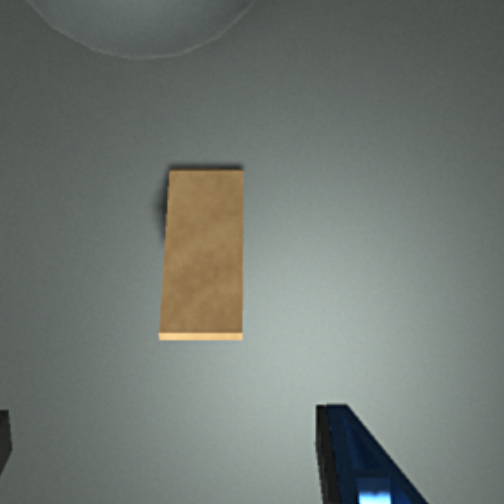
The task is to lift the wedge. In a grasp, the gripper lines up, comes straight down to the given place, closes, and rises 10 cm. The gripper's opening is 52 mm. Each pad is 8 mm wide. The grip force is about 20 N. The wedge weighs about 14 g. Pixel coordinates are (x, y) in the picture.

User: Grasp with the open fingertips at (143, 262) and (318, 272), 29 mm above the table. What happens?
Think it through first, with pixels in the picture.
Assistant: Way in: clear.
The fingers overlap it by 6 mm from their tips.
Width at the pads: 22 mm
Once gripped, the pads press on it head-on.
Weight: about 14 g
Center of mass: (205, 258), 2 mm horizontally from the middle of where it's gripped
The pads can hold that.
Answer: It's held firmly, and lifts cleanly.
